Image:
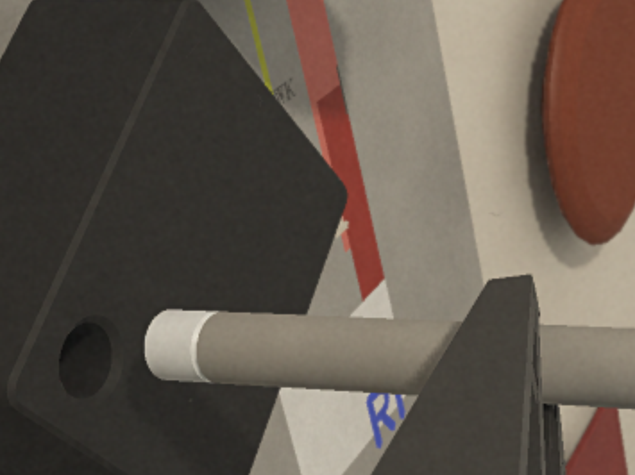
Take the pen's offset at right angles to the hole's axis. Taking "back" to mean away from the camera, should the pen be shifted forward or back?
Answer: forward
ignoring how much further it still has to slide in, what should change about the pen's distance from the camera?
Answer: make it closer
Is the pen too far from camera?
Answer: Yes
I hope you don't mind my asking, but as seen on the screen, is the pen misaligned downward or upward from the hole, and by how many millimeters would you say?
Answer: Upward, 3.4 mm
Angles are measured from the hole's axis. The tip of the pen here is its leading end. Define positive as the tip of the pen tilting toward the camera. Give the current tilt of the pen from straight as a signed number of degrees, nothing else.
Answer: -3
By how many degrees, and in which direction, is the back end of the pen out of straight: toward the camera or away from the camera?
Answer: 3°, toward the camera
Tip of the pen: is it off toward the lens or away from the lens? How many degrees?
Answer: Away from the lens, 3°
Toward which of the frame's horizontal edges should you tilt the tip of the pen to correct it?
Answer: Toward the top edge
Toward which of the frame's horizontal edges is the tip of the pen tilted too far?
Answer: Toward the bottom edge
